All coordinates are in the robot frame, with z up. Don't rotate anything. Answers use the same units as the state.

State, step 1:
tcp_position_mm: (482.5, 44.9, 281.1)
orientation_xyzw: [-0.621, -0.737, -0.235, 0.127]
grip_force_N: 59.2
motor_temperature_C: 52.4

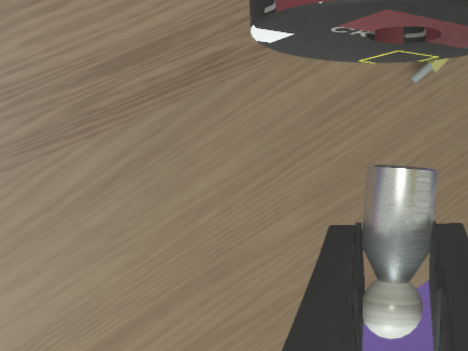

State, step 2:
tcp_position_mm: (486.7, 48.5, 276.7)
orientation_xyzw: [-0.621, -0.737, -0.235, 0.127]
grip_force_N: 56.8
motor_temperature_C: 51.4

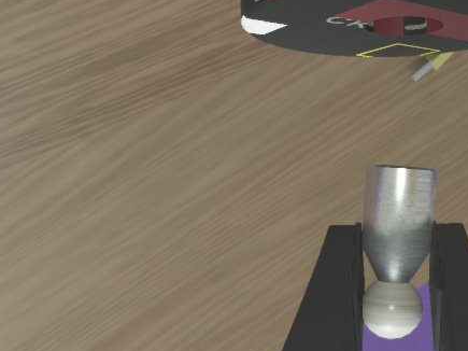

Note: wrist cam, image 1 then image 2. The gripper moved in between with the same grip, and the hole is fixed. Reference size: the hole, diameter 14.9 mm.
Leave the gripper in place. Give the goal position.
(486.7, 48.5, 276.7)
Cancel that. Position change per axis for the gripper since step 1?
(4.2, 3.6, -4.4)
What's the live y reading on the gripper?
48.5 mm
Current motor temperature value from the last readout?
51.4 C
